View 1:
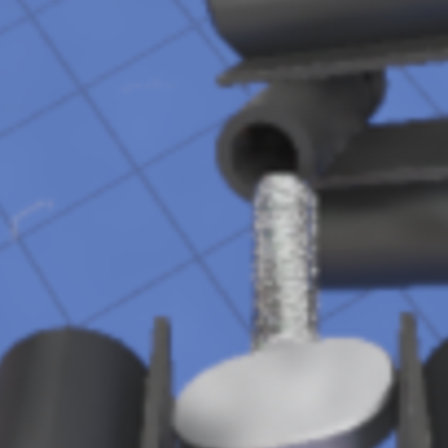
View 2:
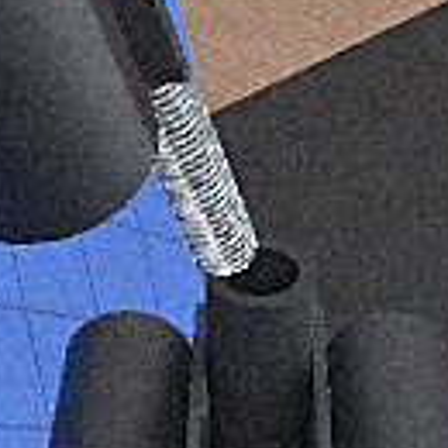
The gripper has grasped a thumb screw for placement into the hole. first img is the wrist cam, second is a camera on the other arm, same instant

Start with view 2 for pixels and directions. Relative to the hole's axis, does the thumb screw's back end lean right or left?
Left
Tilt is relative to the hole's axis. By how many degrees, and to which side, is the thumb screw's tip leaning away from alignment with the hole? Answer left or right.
14 degrees, right
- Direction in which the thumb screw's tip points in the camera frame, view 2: [0.23, 0.47, 0.85]
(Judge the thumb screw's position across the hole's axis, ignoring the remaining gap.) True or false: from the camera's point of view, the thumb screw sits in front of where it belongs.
True
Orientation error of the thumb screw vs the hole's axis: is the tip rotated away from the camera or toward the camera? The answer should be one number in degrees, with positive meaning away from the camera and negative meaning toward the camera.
16
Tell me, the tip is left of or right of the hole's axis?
Left
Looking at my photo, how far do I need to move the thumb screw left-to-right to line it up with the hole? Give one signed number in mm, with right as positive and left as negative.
+2.6 mm
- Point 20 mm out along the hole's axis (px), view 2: (262,33)
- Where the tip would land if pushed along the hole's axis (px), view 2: (225,291)
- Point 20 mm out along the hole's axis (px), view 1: (176,242)
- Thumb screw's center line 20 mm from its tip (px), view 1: (285,340)
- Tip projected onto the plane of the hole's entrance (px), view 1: (298,184)
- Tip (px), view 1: (283,199)
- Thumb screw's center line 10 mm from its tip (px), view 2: (188,163)
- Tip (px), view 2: (225,250)
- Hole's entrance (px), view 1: (264,157)
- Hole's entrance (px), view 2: (260,271)
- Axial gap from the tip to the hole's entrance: 3.8 mm
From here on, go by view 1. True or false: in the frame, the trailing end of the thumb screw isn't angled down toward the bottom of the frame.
False
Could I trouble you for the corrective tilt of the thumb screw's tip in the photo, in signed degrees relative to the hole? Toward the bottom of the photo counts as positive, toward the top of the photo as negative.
+10°
